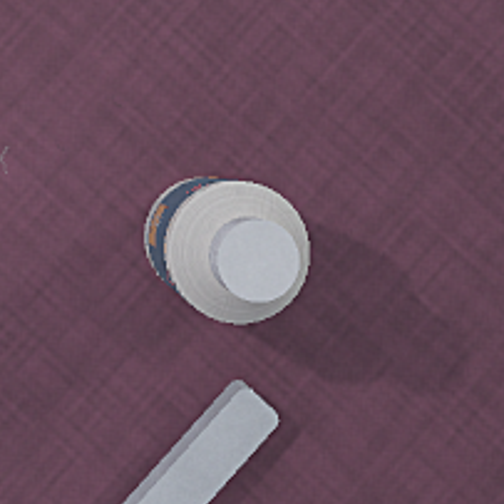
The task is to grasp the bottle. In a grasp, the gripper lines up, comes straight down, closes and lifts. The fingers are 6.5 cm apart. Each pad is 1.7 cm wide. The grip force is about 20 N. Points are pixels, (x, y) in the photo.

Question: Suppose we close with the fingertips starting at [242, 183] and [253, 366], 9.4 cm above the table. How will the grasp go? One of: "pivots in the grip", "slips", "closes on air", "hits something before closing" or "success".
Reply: success
